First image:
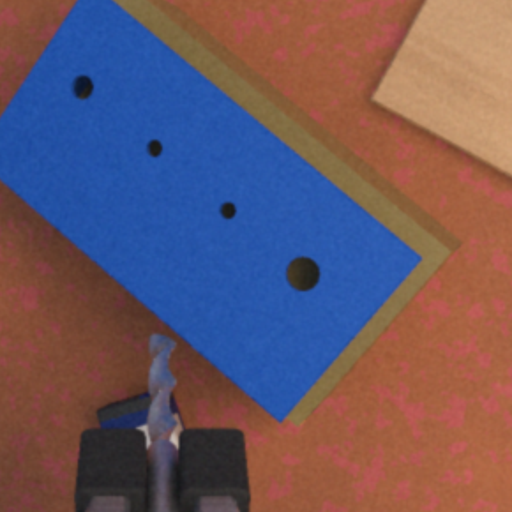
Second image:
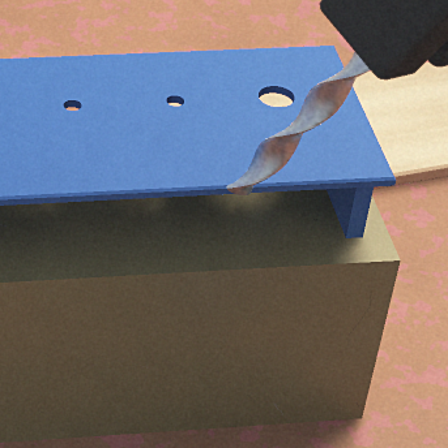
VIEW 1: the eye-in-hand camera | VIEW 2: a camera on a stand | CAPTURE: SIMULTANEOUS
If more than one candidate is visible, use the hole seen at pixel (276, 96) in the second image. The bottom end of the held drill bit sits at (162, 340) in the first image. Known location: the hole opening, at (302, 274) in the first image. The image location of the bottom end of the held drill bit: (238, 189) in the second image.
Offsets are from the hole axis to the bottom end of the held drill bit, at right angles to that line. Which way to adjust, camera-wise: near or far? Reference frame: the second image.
Far.
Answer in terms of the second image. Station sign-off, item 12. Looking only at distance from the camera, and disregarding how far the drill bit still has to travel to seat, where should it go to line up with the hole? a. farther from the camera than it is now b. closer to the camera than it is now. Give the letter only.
a
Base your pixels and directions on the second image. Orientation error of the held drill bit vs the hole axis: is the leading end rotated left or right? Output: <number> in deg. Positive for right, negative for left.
-29
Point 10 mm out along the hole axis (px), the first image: (291, 278)
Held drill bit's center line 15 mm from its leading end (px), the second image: (295, 129)
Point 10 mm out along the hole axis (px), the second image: (283, 48)
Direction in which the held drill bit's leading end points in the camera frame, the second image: [-0.50, 0.61, 0.62]
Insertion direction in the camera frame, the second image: [-0.03, 0.77, 0.64]
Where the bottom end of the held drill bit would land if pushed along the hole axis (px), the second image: (238, 195)
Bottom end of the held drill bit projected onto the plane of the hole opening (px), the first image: (164, 339)
